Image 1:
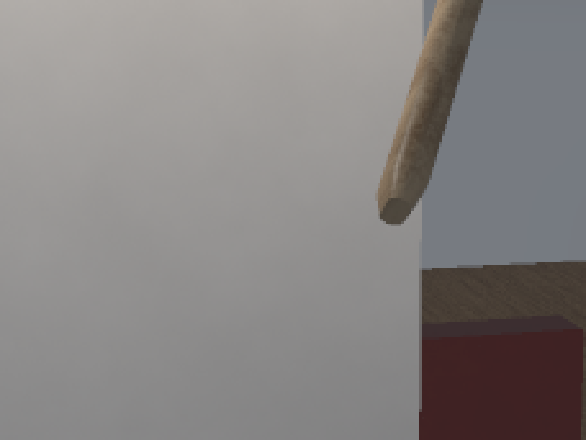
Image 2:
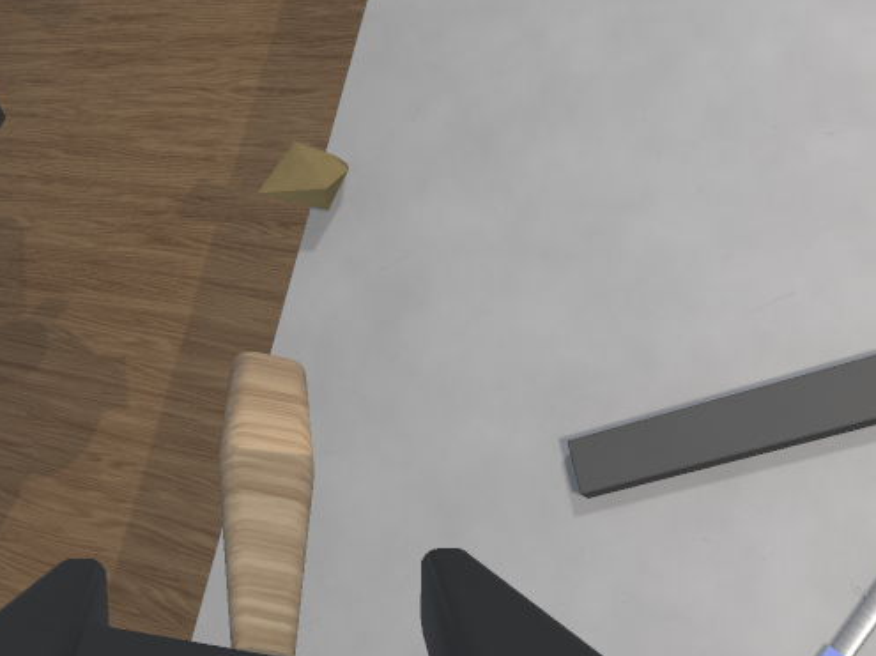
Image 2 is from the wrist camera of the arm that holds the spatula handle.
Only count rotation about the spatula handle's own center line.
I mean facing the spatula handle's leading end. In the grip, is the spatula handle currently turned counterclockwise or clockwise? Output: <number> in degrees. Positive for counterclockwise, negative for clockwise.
13
